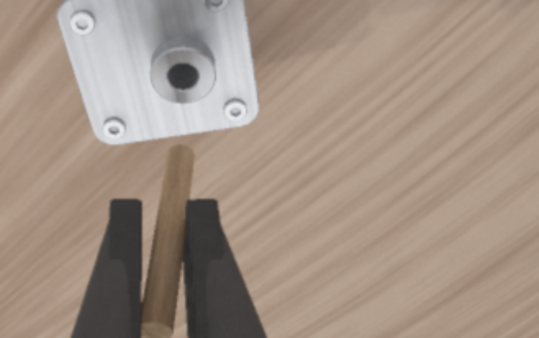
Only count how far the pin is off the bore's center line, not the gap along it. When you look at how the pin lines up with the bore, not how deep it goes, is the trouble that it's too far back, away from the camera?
Yes

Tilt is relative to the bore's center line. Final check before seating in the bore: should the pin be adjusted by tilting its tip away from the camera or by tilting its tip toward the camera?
It should be adjusted by tilting its tip 3° away from the camera.

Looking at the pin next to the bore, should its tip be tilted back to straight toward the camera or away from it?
Its tip should be tilted back away from the camera.

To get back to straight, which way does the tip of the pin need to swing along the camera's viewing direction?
Away from the camera

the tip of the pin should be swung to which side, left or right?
left
